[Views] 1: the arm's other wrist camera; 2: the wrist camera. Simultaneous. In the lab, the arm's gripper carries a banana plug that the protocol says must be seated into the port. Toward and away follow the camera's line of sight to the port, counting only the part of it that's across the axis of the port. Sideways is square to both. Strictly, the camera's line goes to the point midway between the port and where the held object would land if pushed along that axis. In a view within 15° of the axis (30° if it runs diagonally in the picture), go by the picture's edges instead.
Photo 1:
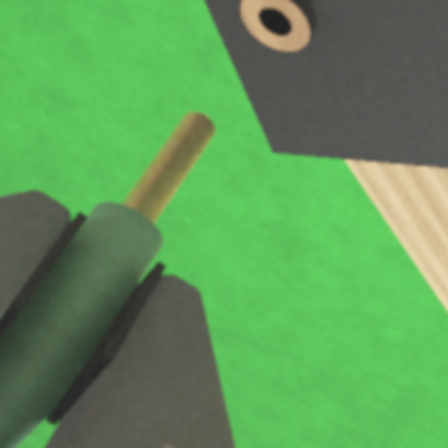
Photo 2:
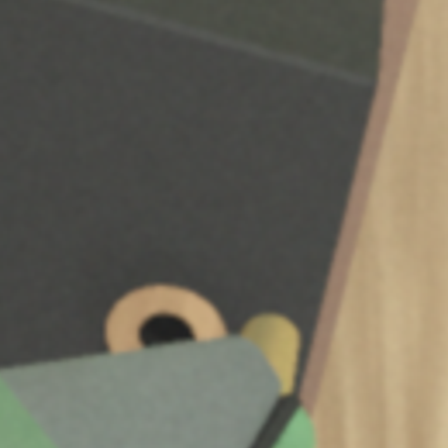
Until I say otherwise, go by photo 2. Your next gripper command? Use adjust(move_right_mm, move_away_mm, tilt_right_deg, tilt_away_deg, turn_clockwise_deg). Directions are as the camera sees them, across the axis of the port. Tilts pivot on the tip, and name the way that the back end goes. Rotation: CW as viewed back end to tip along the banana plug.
adjust(-7.3, 7.0, 0, 0, 0)
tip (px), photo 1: (202, 121)
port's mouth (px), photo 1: (275, 21)
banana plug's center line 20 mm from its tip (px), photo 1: (118, 241)
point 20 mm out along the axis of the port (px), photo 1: (199, 131)
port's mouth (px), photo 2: (166, 335)
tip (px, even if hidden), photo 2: (270, 335)
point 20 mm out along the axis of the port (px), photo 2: (134, 445)
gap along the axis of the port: 11.0 mm
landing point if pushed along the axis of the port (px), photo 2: (280, 282)
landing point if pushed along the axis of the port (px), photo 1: (241, 64)
